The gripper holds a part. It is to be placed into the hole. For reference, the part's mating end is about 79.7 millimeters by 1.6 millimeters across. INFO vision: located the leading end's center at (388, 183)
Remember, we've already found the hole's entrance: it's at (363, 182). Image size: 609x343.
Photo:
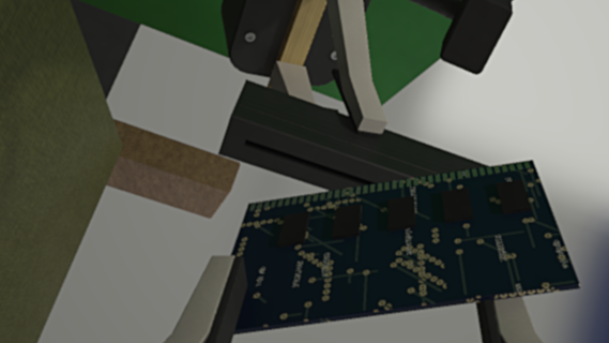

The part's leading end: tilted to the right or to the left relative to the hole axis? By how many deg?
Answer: 0 degrees
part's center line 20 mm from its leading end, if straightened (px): (387, 232)
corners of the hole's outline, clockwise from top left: (248, 140), (472, 215), (469, 220), (246, 146)
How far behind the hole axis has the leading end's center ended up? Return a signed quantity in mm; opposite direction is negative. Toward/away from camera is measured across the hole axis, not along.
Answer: -19.8
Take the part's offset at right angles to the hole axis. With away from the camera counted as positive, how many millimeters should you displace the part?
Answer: 19.8 mm
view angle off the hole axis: 37 degrees
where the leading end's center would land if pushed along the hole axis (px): (388, 132)
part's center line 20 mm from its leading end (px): (387, 229)
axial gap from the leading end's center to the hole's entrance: 26.3 mm
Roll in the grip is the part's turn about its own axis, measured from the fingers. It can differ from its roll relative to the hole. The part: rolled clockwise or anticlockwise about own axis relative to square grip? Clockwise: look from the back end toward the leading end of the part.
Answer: anticlockwise
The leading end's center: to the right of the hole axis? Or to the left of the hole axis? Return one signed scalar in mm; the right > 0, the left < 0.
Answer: 7.4
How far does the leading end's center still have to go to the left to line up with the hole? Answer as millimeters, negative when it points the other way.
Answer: 7.4
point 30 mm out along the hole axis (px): (359, 245)
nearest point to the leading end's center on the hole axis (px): (360, 236)
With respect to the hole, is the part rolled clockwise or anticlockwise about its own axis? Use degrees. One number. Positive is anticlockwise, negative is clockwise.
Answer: 33
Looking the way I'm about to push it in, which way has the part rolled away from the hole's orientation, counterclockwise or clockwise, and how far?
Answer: Counterclockwise, 33°.
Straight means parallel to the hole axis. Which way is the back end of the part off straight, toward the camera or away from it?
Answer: Toward the camera, by 3°.
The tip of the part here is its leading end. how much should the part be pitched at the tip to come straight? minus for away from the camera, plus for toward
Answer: +3°
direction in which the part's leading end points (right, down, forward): [0.01, -0.48, 0.88]
